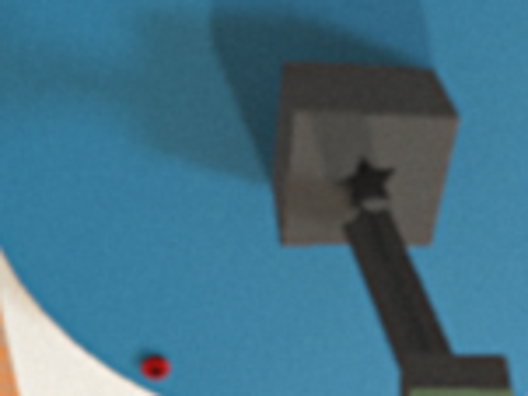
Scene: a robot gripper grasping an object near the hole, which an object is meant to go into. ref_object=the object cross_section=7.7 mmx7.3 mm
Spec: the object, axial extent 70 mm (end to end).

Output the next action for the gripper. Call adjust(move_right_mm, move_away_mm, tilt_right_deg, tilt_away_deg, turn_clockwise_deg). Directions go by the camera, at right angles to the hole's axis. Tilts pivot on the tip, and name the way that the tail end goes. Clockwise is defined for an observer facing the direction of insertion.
adjust(1.7, -4.7, -5, -13, 6)
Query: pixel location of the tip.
[366, 221]
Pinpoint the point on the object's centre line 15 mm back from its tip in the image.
[398, 295]
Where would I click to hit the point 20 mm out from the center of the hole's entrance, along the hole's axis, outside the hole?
[391, 263]
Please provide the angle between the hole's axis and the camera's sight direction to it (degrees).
34
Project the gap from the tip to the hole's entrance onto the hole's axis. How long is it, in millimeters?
2.8 mm
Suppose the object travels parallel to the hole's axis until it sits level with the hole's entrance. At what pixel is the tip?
[363, 211]
